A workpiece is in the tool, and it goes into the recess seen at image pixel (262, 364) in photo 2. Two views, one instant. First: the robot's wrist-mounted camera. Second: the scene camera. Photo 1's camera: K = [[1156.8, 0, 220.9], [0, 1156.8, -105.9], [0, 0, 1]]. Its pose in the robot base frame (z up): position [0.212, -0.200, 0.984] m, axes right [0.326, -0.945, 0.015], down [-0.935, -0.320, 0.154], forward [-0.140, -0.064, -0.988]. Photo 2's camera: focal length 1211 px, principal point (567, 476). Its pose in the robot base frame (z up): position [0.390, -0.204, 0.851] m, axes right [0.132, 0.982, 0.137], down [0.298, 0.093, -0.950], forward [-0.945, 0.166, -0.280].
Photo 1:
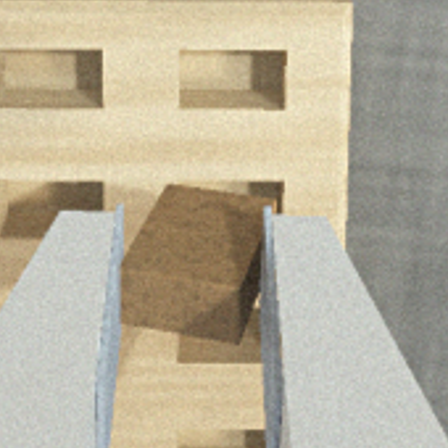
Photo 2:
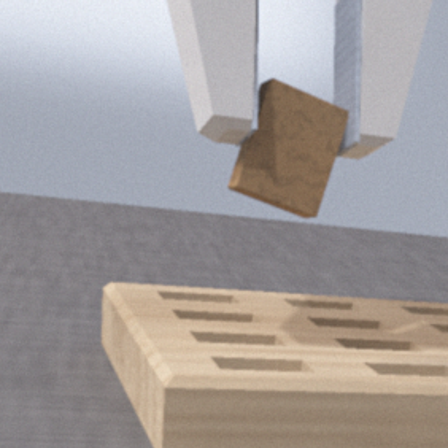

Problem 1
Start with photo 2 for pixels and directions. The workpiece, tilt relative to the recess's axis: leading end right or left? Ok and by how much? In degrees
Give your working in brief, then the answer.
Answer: Leading end at (271, 203)
20 mm back along its center line: (303, 104)
If it were straight, that would be at (279, 95)
The difference has a component of 25.2 px right
At about 5.44 px/mm, that's 25.2 / 5.44 = 4.6 mm
Its back end leans asin(4.6 / 20) = 13° that way, so its leading end points left
=> 13° left
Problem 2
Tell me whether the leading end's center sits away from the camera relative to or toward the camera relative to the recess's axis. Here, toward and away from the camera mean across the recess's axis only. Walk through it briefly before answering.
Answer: Photo 2: leading end at (271, 203), recess at (262, 364)
Photo 1: leading end at (221, 215), recess at (232, 79)
Let g be the gap along the axis, d the offset away from photo 2's camera, and s the offset to the right in photo 2
s ≈ -0.4 mm
In photo 2 it looks 30.9 mm out along the axis: 0.98 g + 0.22 d = 30.9
In photo 1 it looks 18.9 mm out along the axis: 0.31 g + 0.9 d - 0.3 s = 18.9
Solving: g = 29.1 mm, d = 10.8 mm
=> away
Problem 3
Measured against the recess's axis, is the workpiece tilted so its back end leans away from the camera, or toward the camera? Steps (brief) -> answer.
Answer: If it were straight, the workpiece would be seen about 85° from end-on
It's seen about 96° from end-on
Its back end leans 96 - 85 = 11° away from the camera, so its leading end points toward the camera
=> away
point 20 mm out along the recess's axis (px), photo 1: (235, 121)
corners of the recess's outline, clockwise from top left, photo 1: (178, 49), (286, 50), (285, 110), (178, 109)
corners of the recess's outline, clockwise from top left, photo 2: (209, 356), (302, 360), (315, 372), (220, 369)
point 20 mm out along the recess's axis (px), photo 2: (269, 259)
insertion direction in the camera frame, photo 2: [-0.14, 0.95, 0.28]
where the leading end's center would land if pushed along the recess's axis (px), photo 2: (261, 352)
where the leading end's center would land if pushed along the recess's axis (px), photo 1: (218, 141)
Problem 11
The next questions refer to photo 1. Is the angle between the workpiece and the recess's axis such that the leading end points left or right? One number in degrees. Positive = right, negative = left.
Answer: 16
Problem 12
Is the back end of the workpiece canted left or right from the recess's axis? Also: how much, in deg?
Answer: 16° left
